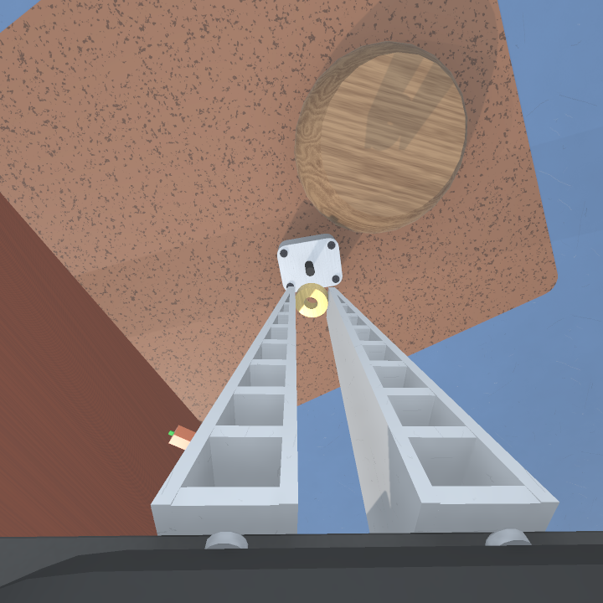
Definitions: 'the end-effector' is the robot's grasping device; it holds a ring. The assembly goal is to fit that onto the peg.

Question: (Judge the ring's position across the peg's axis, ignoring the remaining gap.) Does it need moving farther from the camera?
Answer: Yes.
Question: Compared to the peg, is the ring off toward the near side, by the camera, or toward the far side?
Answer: Toward the near side, 1.9 mm.
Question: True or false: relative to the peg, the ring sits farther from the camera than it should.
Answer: False
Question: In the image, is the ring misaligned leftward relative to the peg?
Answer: Yes
